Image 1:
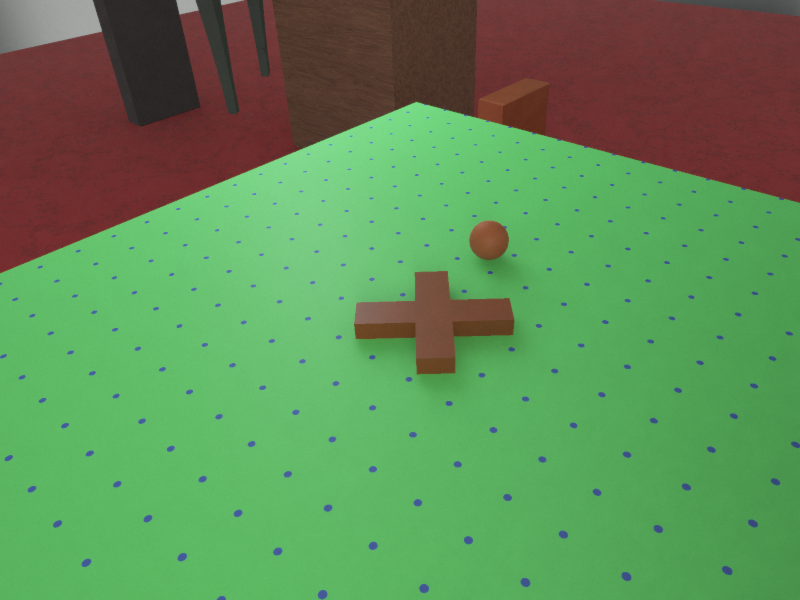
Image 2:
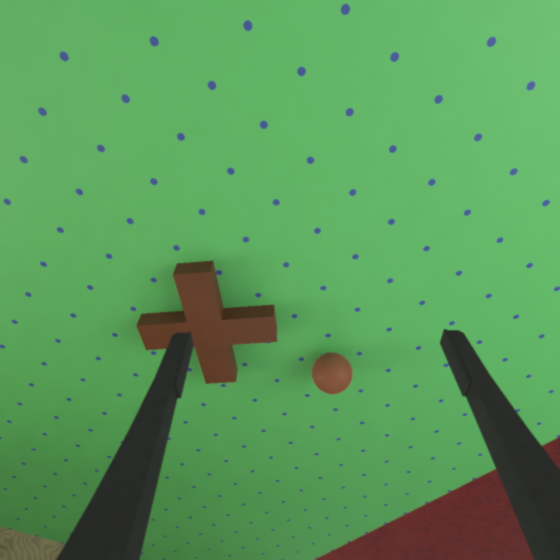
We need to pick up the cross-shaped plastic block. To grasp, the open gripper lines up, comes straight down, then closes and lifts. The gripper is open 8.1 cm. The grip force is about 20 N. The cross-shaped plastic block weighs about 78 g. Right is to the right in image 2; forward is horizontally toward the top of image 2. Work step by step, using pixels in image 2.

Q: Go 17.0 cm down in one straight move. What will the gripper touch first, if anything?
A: Path of the gripper's tip: [316, 337] to [298, 155]
Height above the table: 16.3 cm to -0.7 cm
After 16.4 cm, a finger hits the table at [236, 155].
Answer: The table
